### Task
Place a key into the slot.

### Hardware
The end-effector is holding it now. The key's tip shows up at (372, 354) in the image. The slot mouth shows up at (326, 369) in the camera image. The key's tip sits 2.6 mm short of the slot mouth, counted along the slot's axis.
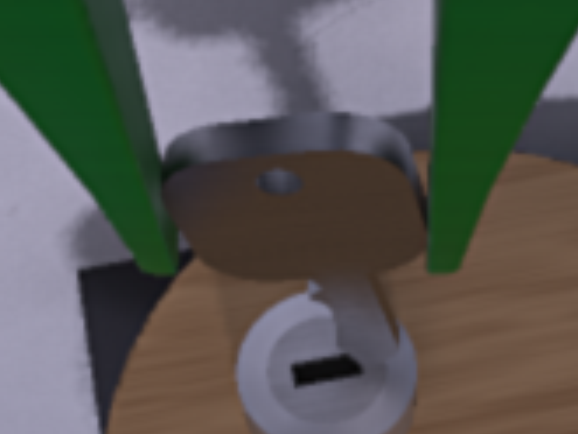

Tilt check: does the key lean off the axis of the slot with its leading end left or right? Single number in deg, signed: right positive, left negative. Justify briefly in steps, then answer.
Leading end at (372, 354)
30 mm back along its center line: (306, 219)
If it were straight, that would be at (366, 209)
The difference has a component of 60.3 px left
At about 10.98 px/mm, that's 60.3 / 10.98 = 5.5 mm
Its back end leans asin(5.5 / 30) = 11° that way, so its leading end points right
Final answer: 11

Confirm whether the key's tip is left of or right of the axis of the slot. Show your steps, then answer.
Leading end at (372, 354), slot at (326, 369)
Gap along the axis ≈ 2.6 mm
Pushed straight in, it lands at (372, 364)
Its miss has a component of 45.9 px right
Scale that way ≈ 8.97 px/mm
Offset = 45.9 / 8.97 = 5.1 mm
Final answer: Right

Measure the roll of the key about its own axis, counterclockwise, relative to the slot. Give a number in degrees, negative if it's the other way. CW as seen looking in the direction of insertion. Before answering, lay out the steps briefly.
Across its leading end, its midline runs from (362, 355) to (381, 353)
Matched to the slot, that would run from (362, 356) to (381, 351)
So it's rolled about 12° clockwise
Final answer: -12
